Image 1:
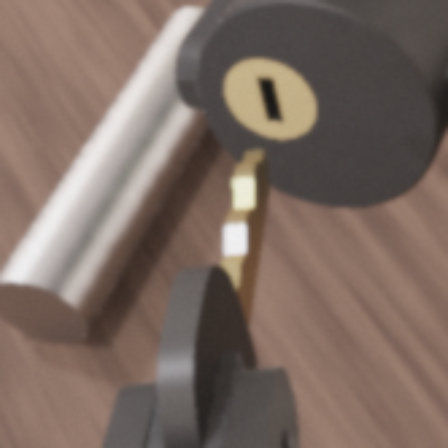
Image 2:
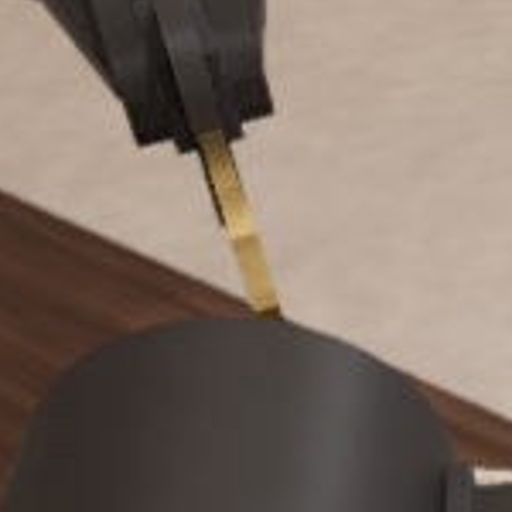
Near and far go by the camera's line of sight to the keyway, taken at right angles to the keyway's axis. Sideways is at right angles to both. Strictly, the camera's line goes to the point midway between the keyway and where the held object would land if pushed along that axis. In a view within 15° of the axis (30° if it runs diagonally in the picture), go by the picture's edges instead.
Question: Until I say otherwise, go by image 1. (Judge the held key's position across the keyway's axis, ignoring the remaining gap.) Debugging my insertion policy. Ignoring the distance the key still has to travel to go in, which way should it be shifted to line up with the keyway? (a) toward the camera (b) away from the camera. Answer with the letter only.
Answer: b
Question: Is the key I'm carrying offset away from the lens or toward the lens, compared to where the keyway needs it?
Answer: It's offset toward the lens.
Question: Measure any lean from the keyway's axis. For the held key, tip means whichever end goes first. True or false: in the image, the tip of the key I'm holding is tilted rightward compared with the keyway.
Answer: False
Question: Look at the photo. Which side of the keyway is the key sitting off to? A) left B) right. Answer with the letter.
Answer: B
